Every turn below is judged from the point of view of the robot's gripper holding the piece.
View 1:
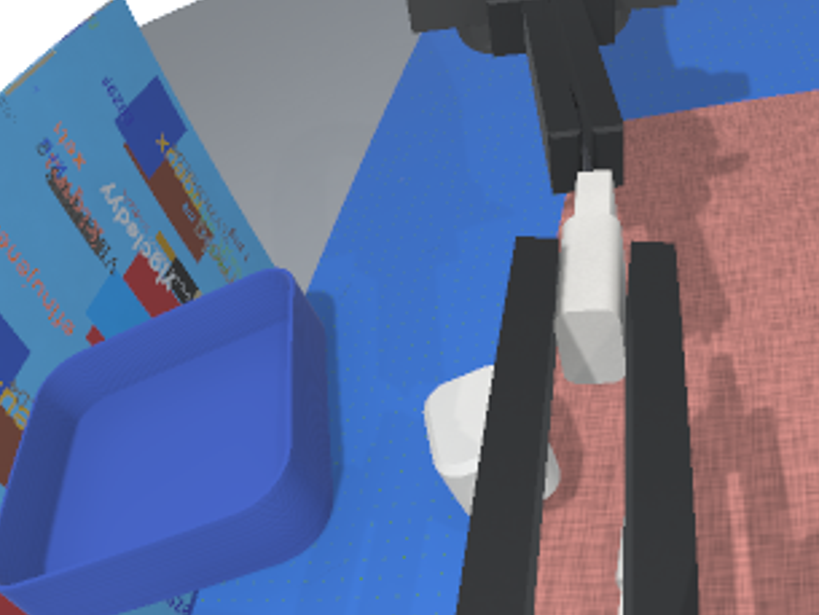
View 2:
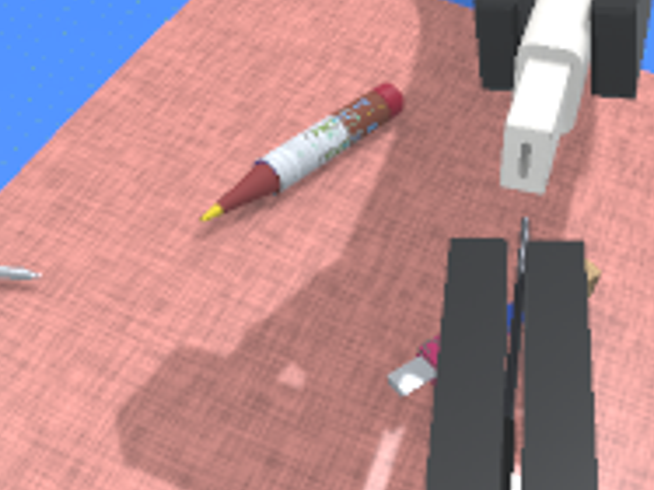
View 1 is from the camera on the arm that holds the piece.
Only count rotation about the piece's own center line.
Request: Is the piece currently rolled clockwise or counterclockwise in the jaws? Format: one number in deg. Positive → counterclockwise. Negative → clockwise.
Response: 8
